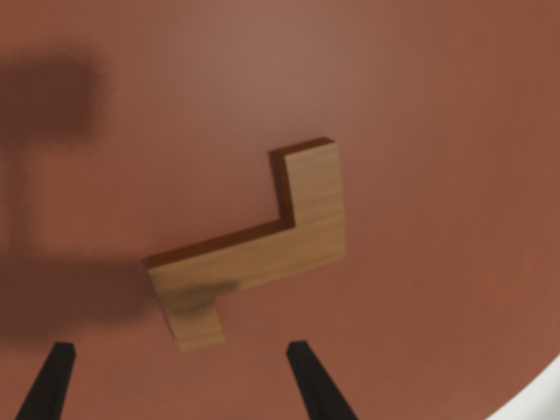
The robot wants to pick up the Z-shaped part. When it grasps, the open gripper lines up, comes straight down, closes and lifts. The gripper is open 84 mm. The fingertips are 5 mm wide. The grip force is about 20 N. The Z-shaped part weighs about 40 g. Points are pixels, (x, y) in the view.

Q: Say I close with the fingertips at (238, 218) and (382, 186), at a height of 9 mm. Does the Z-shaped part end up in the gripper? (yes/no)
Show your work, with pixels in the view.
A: Way in: clear.
The fingers overlap it by 5 mm from their tips.
Width at the pads: 28 mm
Once gripped, the pads press on it head-on.
Weight: about 40 g
Center of mass: (251, 257), 44 mm horizontally from the middle of where it's gripped
The pads can hold that.
Answer: yes
